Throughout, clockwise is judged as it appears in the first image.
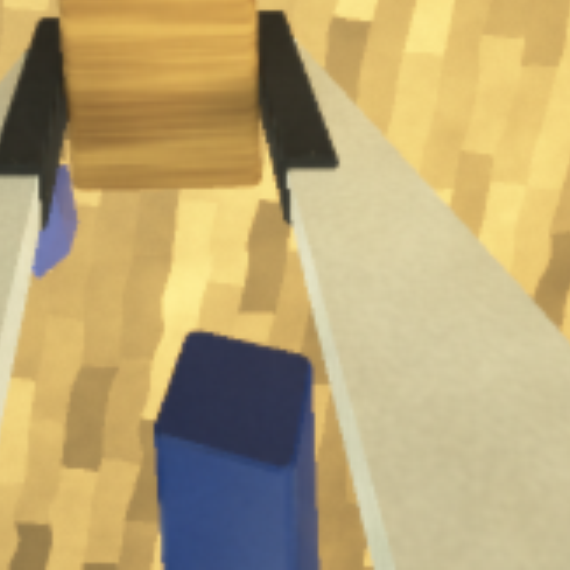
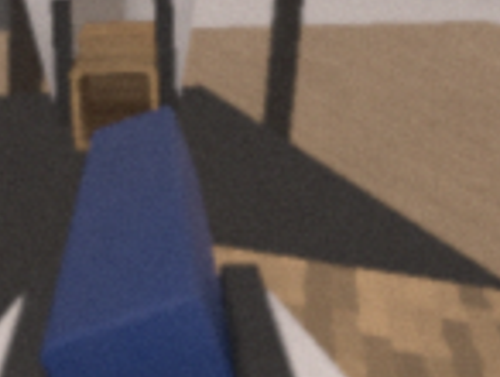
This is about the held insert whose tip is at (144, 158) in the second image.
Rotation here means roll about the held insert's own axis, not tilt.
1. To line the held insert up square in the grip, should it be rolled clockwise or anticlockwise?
Anticlockwise
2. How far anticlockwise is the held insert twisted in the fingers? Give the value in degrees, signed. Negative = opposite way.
-17.7
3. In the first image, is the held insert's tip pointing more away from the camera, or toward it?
Toward
